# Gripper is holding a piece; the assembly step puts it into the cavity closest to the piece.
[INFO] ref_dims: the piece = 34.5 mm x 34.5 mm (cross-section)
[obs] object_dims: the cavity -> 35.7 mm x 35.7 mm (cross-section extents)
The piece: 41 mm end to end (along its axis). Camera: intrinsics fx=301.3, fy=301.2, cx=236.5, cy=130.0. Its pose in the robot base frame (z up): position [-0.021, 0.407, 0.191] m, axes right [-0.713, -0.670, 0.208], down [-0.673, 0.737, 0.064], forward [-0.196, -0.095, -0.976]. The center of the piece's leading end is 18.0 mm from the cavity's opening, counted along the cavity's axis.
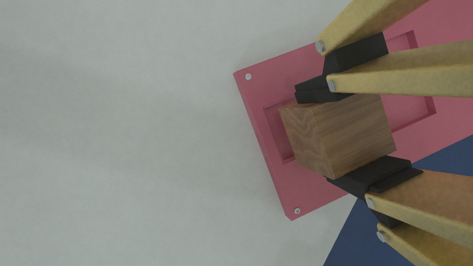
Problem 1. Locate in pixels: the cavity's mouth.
(300, 124)
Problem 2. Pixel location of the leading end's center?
(313, 125)
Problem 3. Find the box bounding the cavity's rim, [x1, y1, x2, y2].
[265, 88, 333, 161]
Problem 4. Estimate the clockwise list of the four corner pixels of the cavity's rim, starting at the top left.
(265, 108), (315, 88), (333, 139), (284, 161)
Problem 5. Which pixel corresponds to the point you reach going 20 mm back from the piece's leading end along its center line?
(331, 127)
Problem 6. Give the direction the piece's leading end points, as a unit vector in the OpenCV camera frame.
[-0.21, -0.06, 0.98]
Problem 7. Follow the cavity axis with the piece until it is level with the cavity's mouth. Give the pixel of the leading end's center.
(300, 124)
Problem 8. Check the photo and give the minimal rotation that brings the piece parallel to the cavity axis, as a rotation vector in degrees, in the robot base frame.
[0, 0, 0]
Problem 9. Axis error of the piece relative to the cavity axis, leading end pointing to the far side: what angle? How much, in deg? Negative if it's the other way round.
0
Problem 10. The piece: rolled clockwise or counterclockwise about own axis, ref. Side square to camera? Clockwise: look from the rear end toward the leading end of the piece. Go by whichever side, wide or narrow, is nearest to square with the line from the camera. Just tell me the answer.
counterclockwise
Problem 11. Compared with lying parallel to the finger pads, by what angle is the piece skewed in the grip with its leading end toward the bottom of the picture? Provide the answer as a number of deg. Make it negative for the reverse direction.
0
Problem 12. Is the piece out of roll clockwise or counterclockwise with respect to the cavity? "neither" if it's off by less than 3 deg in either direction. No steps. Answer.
neither
